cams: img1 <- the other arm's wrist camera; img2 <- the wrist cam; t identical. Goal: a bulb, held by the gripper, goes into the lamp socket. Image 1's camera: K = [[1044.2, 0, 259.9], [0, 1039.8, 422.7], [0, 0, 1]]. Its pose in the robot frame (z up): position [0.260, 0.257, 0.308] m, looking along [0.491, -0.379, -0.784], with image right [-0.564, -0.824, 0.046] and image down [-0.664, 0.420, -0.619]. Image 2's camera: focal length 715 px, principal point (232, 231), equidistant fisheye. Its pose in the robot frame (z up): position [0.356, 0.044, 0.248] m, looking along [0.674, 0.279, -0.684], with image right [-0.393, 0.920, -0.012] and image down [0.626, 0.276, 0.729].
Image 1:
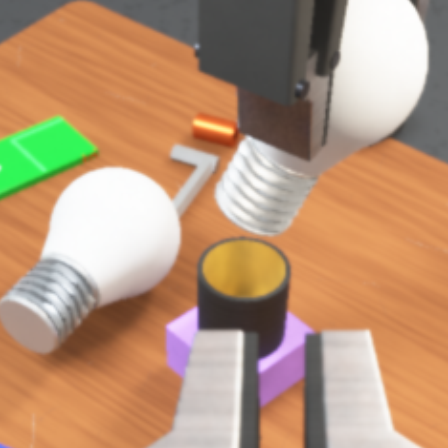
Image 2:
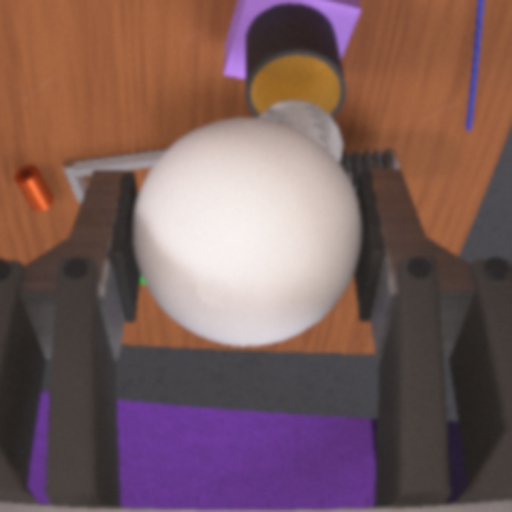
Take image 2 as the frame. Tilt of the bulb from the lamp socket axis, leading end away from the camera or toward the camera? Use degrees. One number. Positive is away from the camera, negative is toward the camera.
21
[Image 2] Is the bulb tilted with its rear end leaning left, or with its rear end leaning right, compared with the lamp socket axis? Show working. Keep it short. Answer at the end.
Leading end at (297, 141)
50 mm back along its center line: (253, 219)
If it were straight, that would be at (308, 280)
The difference has a component of 48.6 px left
At about 4.49 px/mm, that's 48.6 / 4.49 = 10.8 mm
Its rear end leans asin(10.8 / 50) = 12° that way, so its leading end points right
Answer: Left
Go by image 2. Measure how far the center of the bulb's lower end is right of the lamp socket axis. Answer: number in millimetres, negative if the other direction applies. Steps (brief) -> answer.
Leading end at (297, 141), lamp socket at (295, 92)
Gap along the axis ≈ 24.8 mm
Pushed straight in, it lands at (292, 90)
Its miss has a component of 2.6 px left
Scale that way ≈ 3.28 px/mm
Offset = 2.6 / 3.28 = 0.8 mm
Answer: -0.8
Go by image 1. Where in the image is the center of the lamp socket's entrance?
(244, 268)
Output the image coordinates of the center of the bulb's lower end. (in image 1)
(251, 209)
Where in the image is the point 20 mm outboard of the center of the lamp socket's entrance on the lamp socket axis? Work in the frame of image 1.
(246, 221)
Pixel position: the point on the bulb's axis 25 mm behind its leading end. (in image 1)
(288, 147)
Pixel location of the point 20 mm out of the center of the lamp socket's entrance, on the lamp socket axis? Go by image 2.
(299, 133)
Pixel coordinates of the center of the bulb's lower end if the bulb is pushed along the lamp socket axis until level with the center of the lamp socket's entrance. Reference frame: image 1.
(248, 267)
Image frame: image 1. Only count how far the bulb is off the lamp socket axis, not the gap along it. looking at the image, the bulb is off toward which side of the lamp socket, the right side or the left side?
the right side
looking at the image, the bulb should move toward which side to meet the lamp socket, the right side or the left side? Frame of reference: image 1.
the left side
